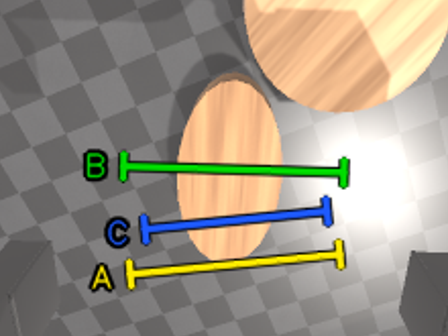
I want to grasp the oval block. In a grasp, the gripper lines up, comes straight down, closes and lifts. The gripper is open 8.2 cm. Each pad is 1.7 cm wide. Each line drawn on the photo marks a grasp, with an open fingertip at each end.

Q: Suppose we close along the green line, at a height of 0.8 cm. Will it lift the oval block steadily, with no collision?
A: Yes.
